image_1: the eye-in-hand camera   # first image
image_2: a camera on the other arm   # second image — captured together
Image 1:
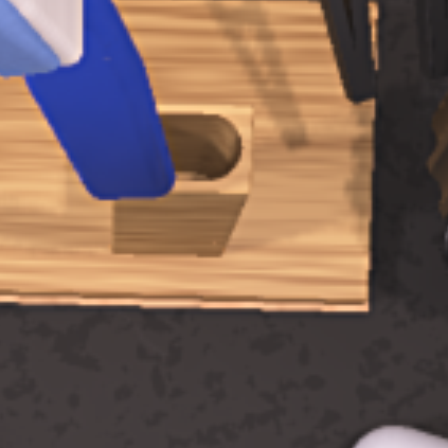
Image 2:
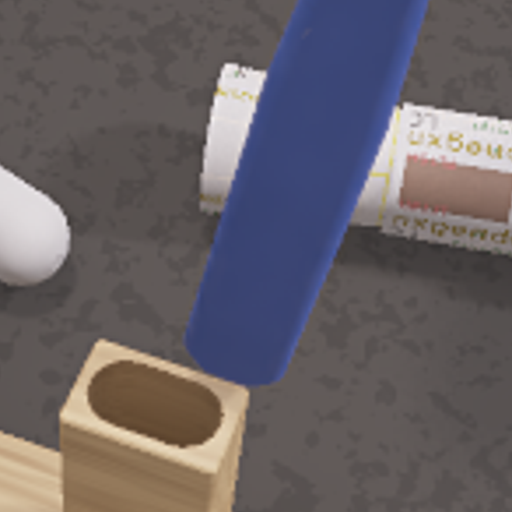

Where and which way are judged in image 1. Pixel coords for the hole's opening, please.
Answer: [182, 146]

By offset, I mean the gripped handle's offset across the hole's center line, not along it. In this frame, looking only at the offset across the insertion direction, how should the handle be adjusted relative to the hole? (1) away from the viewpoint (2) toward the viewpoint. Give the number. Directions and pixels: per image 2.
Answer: 2

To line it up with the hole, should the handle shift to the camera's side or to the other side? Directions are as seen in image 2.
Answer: the camera's side

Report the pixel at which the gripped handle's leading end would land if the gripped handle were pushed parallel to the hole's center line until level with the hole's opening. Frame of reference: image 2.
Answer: [227, 380]

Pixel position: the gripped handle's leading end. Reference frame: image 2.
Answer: [228, 369]

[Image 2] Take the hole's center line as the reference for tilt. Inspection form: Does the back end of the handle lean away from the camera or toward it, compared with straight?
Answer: The back end leans 2° toward the camera.

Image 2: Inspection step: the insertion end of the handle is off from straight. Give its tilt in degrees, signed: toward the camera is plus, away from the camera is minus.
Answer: -2°

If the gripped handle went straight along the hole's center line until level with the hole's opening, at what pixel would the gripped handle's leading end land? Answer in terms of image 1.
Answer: [132, 190]

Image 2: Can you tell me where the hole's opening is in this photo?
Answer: [154, 403]

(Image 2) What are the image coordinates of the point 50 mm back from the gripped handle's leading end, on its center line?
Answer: [320, 121]

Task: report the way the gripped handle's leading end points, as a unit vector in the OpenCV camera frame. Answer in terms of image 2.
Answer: [-0.19, 0.59, 0.79]

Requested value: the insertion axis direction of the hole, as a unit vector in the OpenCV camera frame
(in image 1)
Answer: [0.04, 0.01, 1.00]

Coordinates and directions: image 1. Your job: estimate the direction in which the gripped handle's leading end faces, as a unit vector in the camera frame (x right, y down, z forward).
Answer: [0.17, 0.00, 0.99]

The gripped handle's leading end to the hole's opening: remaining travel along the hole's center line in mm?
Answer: 2.7 mm

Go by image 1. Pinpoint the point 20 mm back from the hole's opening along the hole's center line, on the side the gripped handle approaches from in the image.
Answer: [191, 105]

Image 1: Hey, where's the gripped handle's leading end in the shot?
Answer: [132, 185]

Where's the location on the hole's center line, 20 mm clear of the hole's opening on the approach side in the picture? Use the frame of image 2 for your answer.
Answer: [159, 313]

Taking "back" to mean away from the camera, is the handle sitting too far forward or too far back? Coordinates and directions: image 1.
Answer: too far forward

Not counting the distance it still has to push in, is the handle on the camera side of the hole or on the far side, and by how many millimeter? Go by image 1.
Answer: On the camera side, 8.0 mm.
